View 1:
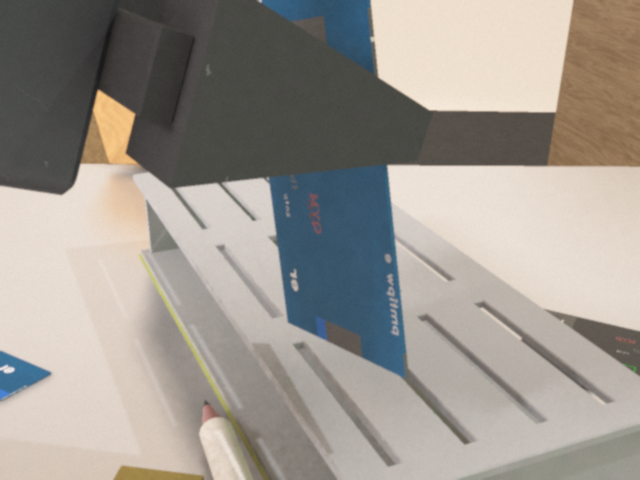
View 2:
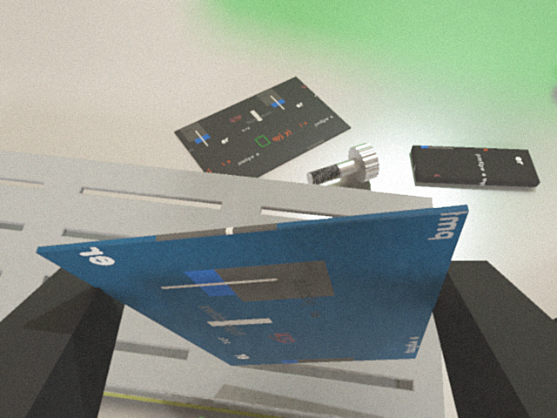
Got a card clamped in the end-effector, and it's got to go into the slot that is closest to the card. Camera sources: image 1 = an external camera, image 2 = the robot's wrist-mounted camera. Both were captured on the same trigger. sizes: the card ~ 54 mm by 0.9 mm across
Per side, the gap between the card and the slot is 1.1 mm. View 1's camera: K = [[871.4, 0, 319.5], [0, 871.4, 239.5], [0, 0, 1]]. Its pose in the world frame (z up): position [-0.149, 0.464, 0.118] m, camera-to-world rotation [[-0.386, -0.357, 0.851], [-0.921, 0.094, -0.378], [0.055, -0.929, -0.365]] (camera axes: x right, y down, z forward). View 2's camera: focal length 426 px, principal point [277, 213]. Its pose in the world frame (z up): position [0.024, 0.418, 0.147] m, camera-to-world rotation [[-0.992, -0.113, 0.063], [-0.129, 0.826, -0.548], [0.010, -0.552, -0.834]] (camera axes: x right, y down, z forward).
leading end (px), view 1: [341, 347]
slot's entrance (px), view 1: [340, 395]
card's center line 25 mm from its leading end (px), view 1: [329, 244]
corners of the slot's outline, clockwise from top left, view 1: [292, 343], [303, 340], [401, 461], [388, 465]
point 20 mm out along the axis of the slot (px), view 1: [339, 321]
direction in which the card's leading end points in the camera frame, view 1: [0.12, 0.97, 0.22]
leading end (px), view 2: [319, 360]
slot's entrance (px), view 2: [323, 373]
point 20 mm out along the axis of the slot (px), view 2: [329, 361]
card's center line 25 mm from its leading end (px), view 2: [306, 342]
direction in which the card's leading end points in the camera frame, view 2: [0.21, 0.48, 0.85]
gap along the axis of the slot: 12 mm
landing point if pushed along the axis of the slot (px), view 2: [316, 367]
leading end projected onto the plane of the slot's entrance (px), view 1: [342, 389]
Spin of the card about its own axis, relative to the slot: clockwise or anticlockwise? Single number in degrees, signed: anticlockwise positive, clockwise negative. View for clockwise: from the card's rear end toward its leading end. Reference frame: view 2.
7
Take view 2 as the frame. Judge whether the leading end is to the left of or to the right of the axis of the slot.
left
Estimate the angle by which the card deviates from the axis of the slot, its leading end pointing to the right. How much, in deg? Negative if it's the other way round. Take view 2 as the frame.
12
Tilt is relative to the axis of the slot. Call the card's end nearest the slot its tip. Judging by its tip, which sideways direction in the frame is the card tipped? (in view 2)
Right
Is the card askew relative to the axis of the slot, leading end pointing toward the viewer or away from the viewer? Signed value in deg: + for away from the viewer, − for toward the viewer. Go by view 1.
-10
